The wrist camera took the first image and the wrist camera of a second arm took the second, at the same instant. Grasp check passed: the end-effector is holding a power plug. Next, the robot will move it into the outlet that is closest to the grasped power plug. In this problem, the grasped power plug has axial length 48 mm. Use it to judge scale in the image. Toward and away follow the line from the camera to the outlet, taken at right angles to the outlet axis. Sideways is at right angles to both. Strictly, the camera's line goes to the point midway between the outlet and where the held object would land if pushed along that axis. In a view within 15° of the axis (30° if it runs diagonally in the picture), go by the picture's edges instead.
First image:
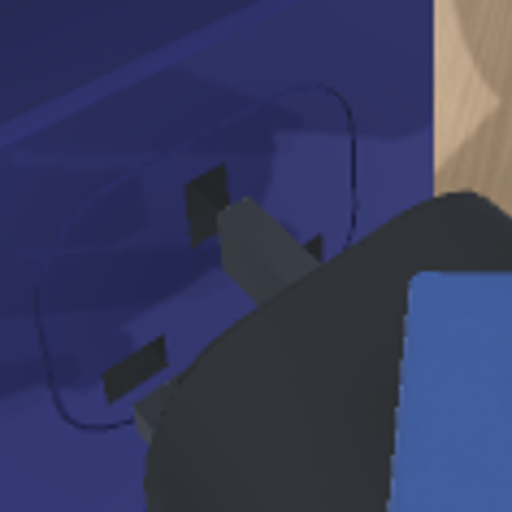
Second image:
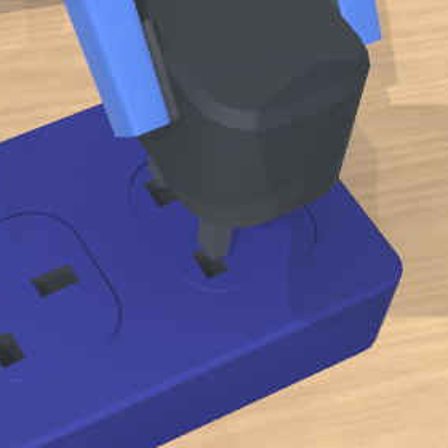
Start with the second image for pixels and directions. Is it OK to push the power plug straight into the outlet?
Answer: Yes. It's lined up and straight, so push it straight in.
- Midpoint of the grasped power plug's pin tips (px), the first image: x=238, y=279
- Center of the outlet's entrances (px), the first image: x=214, y=255
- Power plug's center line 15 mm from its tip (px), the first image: x=320, y=366
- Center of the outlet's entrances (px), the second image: x=222, y=210
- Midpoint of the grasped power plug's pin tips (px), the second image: x=224, y=196
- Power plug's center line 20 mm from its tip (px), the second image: x=234, y=132
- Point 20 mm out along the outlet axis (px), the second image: x=232, y=148
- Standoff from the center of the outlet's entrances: 5 mm
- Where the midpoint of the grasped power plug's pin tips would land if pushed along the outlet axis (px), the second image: x=222, y=210
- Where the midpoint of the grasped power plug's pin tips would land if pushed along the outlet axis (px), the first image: x=214, y=255
